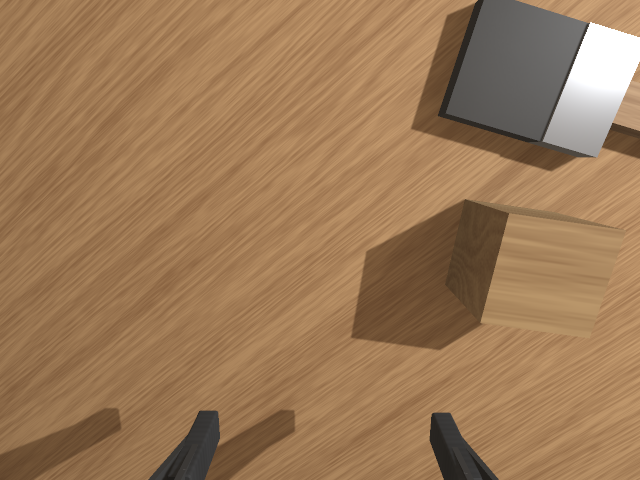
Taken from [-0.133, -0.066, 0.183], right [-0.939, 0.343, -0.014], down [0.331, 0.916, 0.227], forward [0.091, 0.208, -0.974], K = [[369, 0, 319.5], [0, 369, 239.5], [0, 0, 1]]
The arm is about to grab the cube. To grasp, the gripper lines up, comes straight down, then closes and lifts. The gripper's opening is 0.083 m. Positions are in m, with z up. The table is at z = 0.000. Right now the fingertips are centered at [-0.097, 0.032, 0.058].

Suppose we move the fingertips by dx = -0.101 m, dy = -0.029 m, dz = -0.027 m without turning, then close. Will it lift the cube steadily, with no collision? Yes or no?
Yes
